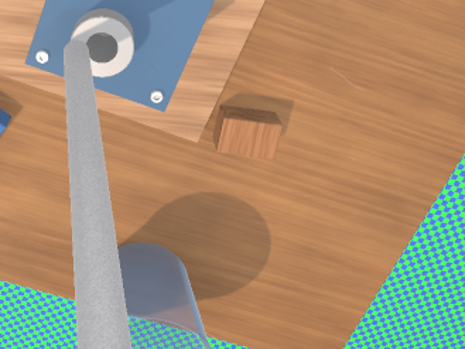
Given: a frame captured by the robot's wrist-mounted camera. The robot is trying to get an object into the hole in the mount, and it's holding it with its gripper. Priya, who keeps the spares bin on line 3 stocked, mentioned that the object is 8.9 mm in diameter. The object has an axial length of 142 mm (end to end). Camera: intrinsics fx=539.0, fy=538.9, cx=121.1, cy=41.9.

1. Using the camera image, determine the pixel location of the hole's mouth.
(101, 47)
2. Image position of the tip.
(76, 52)
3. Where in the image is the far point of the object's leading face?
(73, 63)
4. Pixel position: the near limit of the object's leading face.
(78, 40)
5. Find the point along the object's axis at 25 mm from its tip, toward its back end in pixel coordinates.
(79, 87)
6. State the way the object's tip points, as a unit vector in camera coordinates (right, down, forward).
[-0.12, -0.43, 0.90]
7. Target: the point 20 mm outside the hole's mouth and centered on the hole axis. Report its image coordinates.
(98, 69)
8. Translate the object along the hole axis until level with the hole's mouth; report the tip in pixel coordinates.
(76, 50)
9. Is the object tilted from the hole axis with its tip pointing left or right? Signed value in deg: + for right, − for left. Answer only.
-9
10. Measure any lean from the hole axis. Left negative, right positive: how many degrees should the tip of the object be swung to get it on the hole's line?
9°
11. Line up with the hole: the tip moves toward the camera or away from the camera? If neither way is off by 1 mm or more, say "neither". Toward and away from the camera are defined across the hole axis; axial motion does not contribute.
Toward
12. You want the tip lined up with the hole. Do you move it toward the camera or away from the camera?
Toward
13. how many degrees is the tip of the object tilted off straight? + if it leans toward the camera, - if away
+4°
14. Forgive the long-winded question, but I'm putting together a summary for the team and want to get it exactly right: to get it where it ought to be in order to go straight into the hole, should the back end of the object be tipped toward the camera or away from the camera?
Toward
